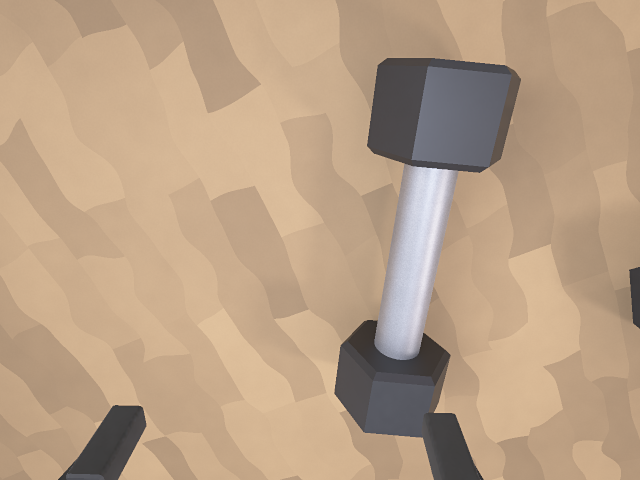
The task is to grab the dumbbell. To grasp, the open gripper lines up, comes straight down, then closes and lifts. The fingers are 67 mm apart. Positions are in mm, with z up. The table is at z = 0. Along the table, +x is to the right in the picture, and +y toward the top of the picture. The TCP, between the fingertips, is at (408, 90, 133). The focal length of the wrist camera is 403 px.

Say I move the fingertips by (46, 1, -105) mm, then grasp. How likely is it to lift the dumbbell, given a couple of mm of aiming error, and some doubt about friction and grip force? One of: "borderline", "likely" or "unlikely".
borderline
